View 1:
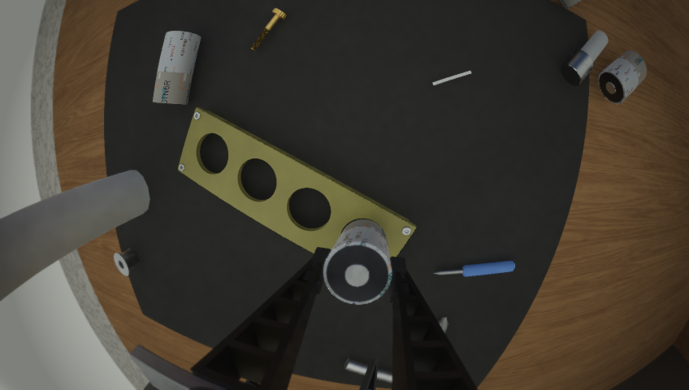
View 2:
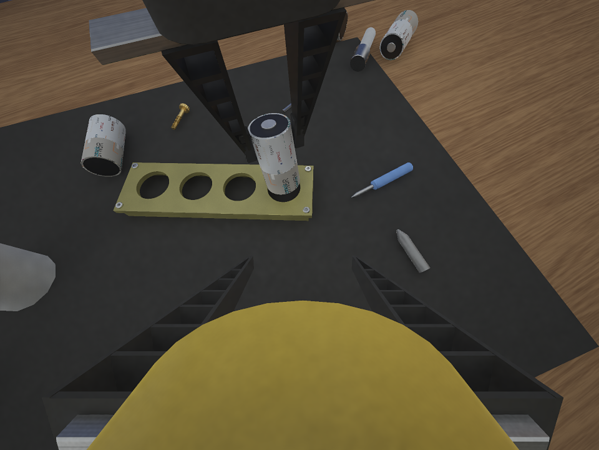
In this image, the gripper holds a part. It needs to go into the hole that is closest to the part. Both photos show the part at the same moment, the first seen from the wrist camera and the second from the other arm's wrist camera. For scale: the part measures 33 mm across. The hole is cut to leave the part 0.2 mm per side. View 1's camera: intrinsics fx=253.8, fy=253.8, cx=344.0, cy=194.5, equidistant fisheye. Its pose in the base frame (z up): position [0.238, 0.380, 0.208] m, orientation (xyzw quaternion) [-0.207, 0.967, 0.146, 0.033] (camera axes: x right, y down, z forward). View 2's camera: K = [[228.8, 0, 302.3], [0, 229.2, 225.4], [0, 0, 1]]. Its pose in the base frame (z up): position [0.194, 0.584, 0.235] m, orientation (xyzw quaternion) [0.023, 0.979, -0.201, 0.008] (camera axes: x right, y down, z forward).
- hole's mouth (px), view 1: (362, 239)
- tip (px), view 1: (363, 242)
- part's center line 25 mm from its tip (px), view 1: (361, 252)
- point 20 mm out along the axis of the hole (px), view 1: (361, 252)
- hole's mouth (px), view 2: (283, 187)
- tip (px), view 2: (283, 182)
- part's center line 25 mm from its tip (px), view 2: (278, 162)
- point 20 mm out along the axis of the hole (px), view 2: (281, 175)
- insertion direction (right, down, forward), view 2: [0.03, 0.39, 0.92]
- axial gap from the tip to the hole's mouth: 7.2 mm
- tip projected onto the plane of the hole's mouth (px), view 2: (284, 186)
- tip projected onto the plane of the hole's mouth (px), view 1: (364, 237)
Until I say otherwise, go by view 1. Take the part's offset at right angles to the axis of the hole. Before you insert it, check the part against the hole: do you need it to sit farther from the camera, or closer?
Farther
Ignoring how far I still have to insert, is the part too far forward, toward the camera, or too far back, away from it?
It's too far forward.
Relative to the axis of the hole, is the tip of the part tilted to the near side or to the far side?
far side
